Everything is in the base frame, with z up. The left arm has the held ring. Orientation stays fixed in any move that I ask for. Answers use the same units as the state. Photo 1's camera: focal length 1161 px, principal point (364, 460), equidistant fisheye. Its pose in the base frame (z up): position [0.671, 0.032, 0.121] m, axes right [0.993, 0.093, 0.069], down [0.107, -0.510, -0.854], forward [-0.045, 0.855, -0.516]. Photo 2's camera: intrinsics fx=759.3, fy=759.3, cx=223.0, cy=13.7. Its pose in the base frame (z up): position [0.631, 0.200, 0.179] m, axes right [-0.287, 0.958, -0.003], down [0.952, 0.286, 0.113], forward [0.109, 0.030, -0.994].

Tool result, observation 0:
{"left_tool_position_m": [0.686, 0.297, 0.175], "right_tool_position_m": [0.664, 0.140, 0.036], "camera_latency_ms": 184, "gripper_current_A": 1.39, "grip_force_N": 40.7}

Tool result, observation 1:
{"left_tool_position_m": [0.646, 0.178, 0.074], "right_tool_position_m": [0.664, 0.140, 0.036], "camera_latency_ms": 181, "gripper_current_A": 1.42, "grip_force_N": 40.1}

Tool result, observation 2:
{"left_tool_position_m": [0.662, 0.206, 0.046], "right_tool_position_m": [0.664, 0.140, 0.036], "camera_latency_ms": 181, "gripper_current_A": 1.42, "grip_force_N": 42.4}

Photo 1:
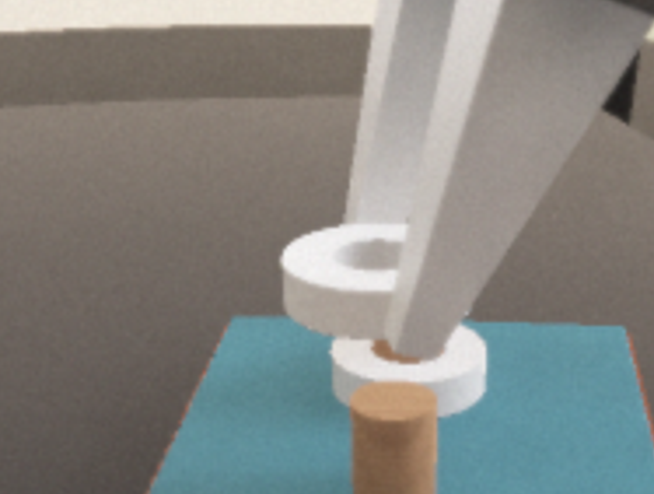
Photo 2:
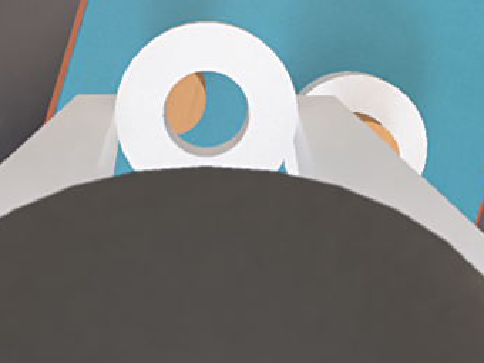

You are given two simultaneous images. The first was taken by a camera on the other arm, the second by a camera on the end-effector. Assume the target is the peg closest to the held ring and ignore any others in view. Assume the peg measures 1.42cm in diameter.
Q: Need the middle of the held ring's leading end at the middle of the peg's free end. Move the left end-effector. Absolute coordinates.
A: [0.666, 0.199, 0.032]
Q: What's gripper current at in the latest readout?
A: 1.42 A
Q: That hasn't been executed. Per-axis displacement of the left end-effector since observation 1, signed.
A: [0.016, 0.028, -0.028]
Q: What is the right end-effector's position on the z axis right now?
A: 0.036
